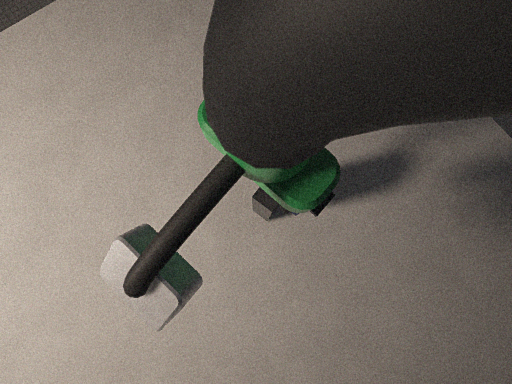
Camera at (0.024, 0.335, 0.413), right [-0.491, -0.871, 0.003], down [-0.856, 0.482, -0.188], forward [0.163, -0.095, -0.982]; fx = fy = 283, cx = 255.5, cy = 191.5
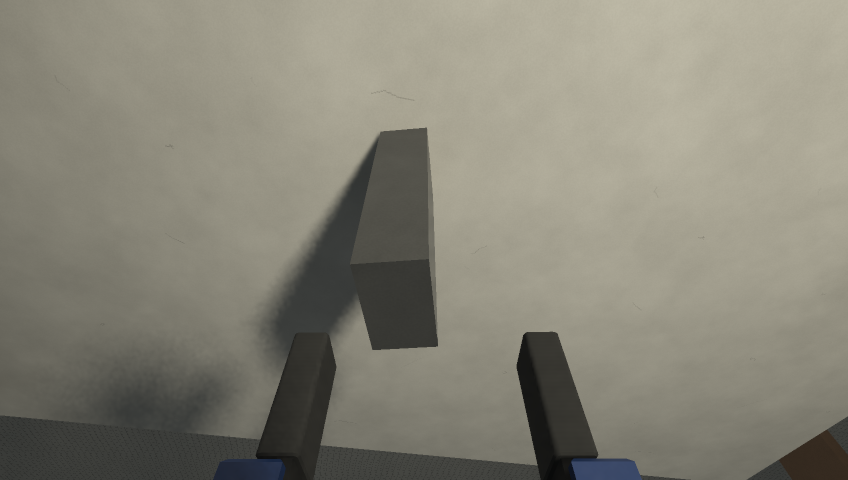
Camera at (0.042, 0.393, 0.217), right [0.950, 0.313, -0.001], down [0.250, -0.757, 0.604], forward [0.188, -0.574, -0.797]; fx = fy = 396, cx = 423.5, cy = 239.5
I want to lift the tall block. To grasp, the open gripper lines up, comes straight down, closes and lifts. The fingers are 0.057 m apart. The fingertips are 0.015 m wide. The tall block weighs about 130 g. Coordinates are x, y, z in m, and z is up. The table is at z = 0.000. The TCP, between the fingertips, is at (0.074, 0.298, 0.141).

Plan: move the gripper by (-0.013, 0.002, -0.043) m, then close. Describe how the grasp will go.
It's held firmly, and lifts cleanly.

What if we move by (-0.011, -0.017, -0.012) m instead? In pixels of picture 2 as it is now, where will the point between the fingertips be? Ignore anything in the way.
(381, 346)

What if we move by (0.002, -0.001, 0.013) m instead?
(432, 391)
